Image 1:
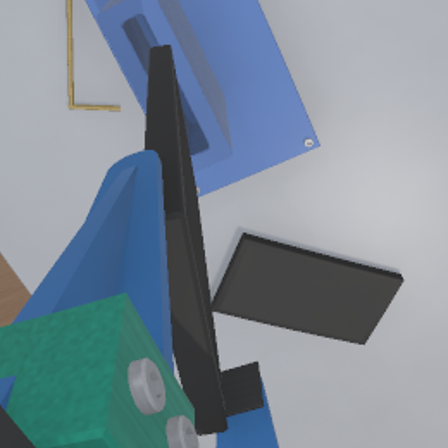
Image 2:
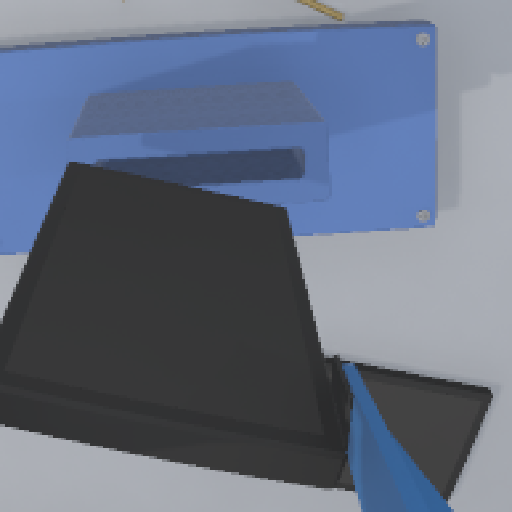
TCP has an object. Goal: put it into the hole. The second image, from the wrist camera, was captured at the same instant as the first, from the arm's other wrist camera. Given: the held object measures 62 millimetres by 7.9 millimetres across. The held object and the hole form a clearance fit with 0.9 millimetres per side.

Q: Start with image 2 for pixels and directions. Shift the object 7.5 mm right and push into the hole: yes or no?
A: No. Tilt the object's tail end 3° to the near side, pivoting on its tip. Roll it 16° counterclockwise, as seen from its tail end. Then make that move, and slide it straight in.
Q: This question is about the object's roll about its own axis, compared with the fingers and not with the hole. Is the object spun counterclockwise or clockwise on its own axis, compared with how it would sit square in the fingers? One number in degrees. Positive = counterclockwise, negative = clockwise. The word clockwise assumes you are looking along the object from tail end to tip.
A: -12
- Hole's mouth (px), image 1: [166, 88]
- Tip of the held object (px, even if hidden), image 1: [174, 124]
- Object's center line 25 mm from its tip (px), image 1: [176, 152]
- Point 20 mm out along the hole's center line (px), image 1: [164, 104]
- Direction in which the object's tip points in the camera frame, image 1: [-0.07, -0.38, 0.92]
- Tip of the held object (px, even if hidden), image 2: [175, 196]
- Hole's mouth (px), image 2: [199, 169]
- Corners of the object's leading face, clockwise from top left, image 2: [71, 163], [283, 208], [278, 228], [67, 183]
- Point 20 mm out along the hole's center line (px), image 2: [202, 188]
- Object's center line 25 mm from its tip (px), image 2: [173, 229]
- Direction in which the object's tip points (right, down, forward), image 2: [0.07, -0.34, 0.94]
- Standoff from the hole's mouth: 23.8 mm
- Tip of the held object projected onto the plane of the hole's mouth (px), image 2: [175, 173]
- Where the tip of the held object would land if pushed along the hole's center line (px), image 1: [176, 103]
